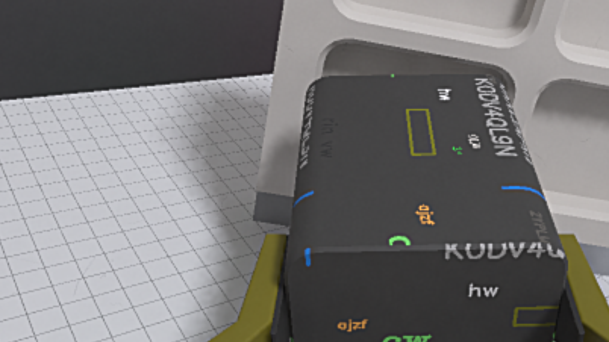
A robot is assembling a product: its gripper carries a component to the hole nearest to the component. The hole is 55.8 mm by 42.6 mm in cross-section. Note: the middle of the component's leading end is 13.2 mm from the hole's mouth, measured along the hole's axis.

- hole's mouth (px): (407, 122)
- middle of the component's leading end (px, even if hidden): (404, 137)
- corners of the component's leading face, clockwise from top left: (306, 77), (505, 74), (492, 191), (313, 195)
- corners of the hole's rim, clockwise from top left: (327, 40), (515, 75), (478, 195), (305, 166)
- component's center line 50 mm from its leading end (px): (418, 263)
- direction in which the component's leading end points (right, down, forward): [-0.03, -0.52, 0.85]
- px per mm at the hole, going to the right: 3.3
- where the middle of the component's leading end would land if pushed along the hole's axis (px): (402, 117)

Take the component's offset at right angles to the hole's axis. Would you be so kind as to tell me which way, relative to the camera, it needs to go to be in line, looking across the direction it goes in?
Away from the camera

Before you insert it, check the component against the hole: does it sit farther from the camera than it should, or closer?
Closer

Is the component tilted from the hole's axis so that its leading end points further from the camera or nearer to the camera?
nearer

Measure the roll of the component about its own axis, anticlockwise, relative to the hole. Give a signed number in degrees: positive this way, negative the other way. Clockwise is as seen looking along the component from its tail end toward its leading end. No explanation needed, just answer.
11.4

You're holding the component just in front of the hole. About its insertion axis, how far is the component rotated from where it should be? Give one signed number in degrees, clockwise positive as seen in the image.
-11.4°

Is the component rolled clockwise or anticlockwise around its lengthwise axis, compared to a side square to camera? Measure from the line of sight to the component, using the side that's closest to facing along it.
clockwise
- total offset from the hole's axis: 2.2 mm
